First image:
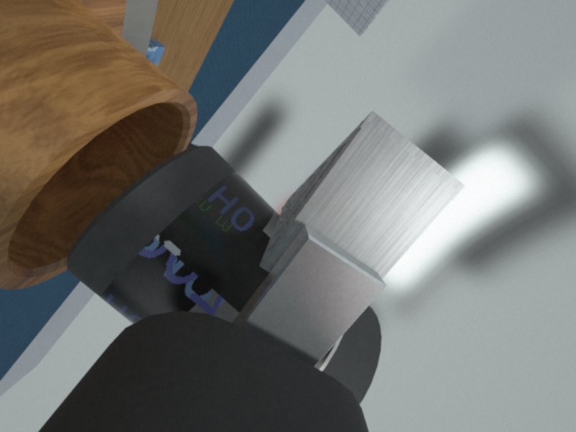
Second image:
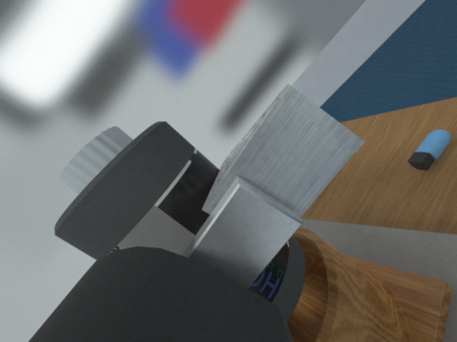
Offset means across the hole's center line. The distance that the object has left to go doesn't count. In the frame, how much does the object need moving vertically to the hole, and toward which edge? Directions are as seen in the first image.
1.5 mm, toward the bottom edge
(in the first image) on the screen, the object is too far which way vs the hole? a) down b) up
b
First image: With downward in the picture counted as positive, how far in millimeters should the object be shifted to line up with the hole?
+1.5 mm
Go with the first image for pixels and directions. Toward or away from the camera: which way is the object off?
Away from the camera
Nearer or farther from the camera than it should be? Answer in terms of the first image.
farther
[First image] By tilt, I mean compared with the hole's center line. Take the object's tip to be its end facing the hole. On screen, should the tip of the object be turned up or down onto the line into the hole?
down
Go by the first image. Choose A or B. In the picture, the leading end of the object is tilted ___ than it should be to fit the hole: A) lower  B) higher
B
